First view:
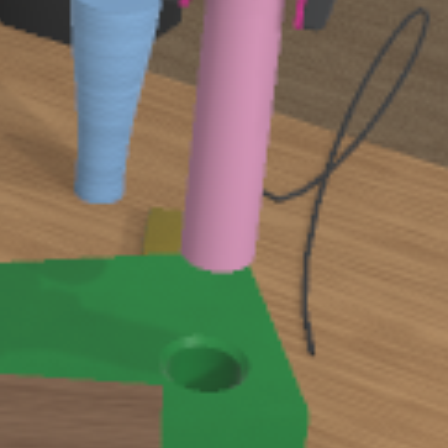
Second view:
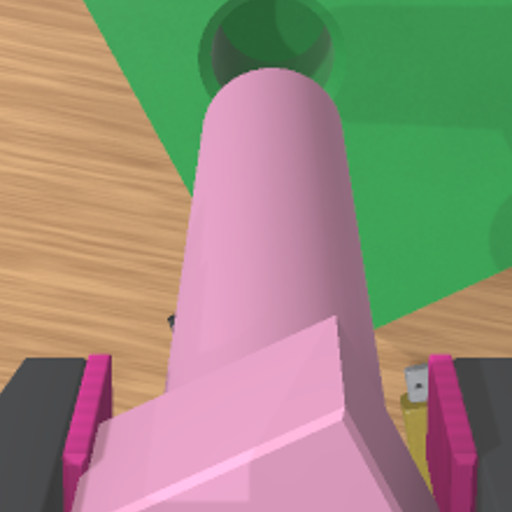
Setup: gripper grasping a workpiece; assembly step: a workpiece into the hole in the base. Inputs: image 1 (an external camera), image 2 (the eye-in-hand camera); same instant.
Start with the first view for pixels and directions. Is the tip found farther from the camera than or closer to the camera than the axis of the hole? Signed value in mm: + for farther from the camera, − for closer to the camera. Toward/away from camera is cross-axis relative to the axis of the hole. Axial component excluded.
+0.4
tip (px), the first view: (217,250)
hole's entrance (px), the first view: (204,363)
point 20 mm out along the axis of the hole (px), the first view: (211,300)
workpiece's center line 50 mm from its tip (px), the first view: (236,81)
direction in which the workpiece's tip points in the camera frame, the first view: [-0.10, 0.90, 0.42]
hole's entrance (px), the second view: (272,59)
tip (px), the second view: (272,135)
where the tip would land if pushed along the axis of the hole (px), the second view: (272,61)
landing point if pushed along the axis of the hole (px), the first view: (204,362)
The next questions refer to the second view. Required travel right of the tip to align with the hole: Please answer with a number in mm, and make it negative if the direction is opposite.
0.0
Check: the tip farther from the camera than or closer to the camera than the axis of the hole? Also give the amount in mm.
farther, 0.4 mm
